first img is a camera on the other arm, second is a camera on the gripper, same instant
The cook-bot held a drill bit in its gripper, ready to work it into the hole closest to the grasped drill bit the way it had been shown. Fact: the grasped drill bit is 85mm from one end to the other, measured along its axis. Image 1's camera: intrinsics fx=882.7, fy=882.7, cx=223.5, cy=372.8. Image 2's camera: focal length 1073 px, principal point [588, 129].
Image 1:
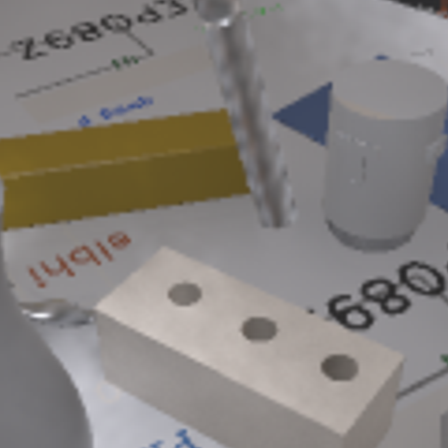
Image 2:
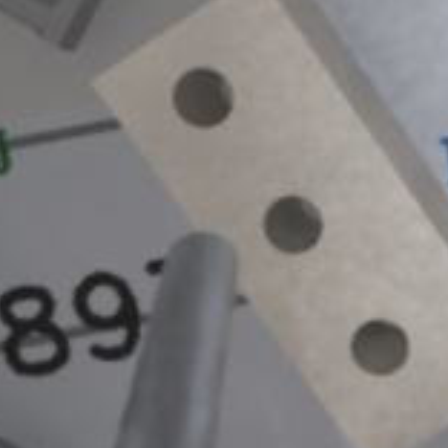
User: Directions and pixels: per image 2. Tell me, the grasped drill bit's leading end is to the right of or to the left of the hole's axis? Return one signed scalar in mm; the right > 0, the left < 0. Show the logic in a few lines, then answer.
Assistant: Leading end at [203, 261], hole at [293, 224]
Gap along the axis ≈ 29.3 mm
Pushed straight in, it lands at [273, 207]
Its miss has a component of 19.1 px to the left
Scale that way ≈ 7.91 px/mm
Offset = 19.1 / 7.91 = 2.4 mm
Answer: -2.4

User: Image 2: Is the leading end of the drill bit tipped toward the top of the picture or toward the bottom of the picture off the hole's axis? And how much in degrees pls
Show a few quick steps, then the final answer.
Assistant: Leading end at [203, 261]
20 mm back along its center line: [181, 369]
If it were straight, that would be at [128, 318]
The difference has a component of 55.8 px toward the bottom of the picture
At about 11.79 px/mm, that's 55.8 / 11.79 = 4.7 mm
Its tail end leans asin(4.7 / 20) = 14° that way, so its leading end points toward the top of the picture
Answer: 14 degrees up

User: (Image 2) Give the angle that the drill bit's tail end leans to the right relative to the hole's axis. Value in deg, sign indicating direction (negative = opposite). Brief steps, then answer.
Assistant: Leading end at [203, 261]
20 mm back along its center line: [181, 369]
If it were straight, that would be at [128, 318]
The difference has a component of 46.5 px to the right
At about 12.27 px/mm, that's 46.5 / 12.27 = 3.8 mm
Its tail end leans asin(3.8 / 20) = 11° that way, so its leading end points to the left
Answer: 11

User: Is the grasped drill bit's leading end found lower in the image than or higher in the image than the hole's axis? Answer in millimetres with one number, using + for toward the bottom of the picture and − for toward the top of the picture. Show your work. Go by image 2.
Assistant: Leading end at [203, 261], hole at [293, 224]
Gap along the axis ≈ 29.3 mm
Pushed straight in, it lands at [273, 207]
Its miss has a component of 17.9 px toward the top of the picture
Scale that way ≈ 7.74 px/mm
Offset = 17.9 / 7.74 = 2.3 mm
Answer: -2.3

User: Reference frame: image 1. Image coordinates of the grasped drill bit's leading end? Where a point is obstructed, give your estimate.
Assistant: [279, 220]

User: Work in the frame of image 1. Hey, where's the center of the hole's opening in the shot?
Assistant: [259, 329]

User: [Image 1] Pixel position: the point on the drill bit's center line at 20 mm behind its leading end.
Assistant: [251, 120]

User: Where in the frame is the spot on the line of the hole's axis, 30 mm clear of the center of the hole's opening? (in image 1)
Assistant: [262, 214]

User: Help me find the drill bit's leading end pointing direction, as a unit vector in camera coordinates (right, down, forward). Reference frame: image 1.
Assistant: [0.27, 0.75, 0.60]

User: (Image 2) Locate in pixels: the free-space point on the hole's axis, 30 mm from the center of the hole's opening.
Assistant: [226, 284]

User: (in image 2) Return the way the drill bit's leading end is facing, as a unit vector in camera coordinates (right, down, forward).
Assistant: [-0.24, -0.34, 0.91]

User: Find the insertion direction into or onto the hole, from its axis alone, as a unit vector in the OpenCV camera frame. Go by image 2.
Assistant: [-0.05, -0.11, 0.99]

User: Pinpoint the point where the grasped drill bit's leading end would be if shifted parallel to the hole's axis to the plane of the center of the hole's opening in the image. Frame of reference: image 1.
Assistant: [274, 333]
